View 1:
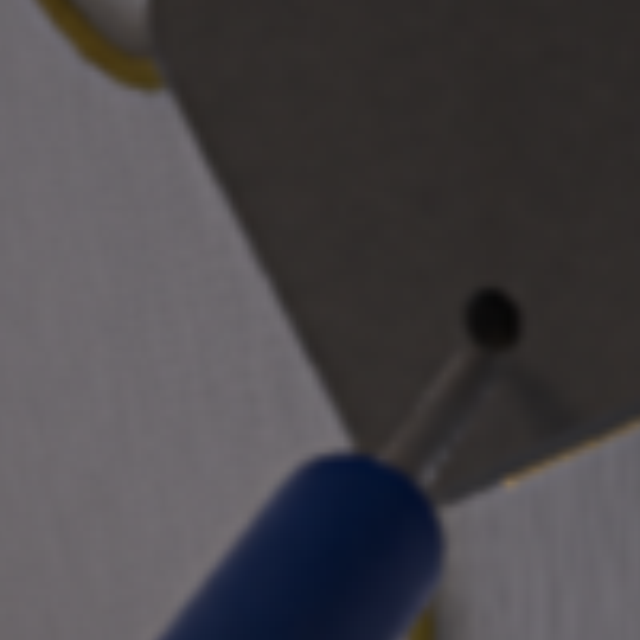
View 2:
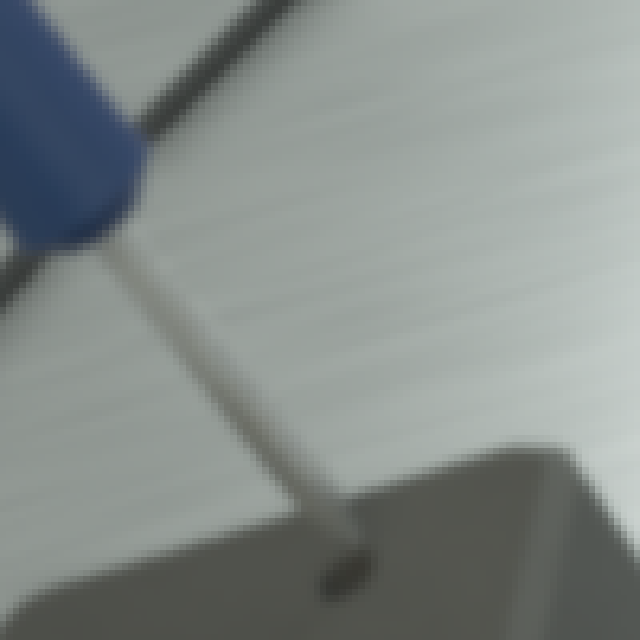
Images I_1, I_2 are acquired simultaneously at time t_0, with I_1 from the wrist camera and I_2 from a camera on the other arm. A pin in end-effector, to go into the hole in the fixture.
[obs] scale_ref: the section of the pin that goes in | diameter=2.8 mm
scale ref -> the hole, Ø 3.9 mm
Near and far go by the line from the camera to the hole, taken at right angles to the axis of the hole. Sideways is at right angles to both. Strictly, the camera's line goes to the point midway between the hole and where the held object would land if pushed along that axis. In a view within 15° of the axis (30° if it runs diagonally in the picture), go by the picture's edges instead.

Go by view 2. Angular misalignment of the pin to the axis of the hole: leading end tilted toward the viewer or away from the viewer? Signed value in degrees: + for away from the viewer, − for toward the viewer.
-11
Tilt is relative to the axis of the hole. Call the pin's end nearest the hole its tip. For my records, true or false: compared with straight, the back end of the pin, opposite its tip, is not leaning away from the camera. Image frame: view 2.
False
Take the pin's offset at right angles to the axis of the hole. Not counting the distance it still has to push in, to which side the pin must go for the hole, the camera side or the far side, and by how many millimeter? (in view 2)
To the camera side, 1 mm.
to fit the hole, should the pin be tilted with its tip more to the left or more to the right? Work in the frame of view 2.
left
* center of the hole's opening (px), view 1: [492, 321]
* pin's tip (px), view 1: [489, 349]
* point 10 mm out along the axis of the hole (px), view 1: [415, 369]
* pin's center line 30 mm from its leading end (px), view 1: [339, 563]
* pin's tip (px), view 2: [363, 553]
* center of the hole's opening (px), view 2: [346, 575]
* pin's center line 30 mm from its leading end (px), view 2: [50, 156]
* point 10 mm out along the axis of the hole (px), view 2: [257, 454]
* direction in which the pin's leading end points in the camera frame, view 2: [0.61, 0.75, 0.26]
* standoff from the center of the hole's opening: 0 mm
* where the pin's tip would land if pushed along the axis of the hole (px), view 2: [364, 555]
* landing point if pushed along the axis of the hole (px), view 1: [491, 349]
